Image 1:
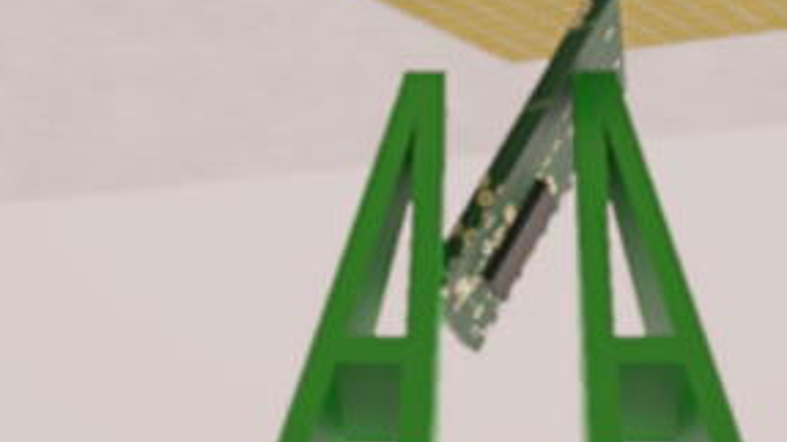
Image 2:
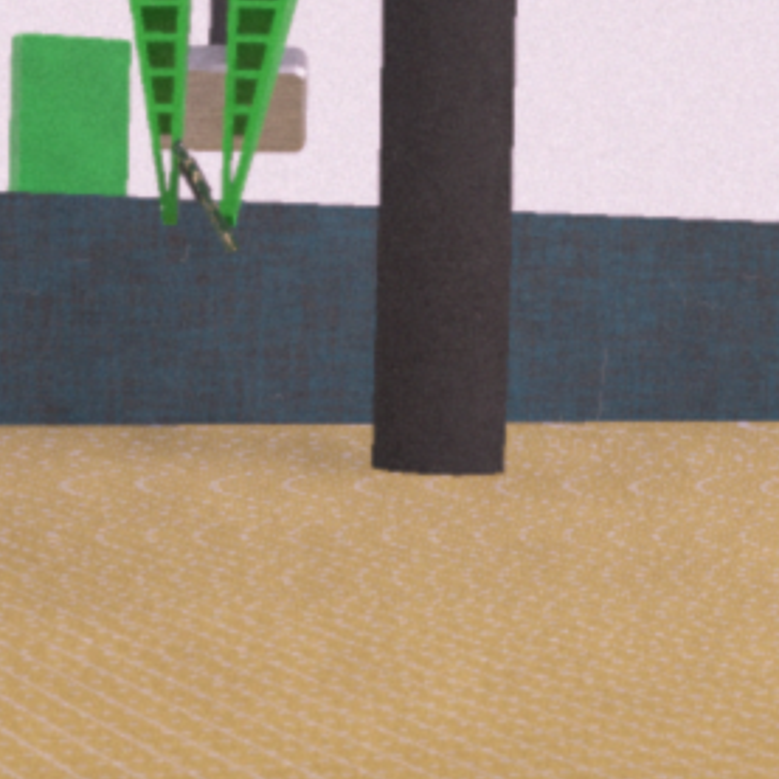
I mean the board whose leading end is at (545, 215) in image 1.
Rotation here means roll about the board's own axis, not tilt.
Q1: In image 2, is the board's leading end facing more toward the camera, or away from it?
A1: toward
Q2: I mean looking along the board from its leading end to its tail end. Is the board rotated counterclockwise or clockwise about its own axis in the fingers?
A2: counterclockwise
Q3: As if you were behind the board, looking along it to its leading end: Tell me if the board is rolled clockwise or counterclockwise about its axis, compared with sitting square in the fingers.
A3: clockwise
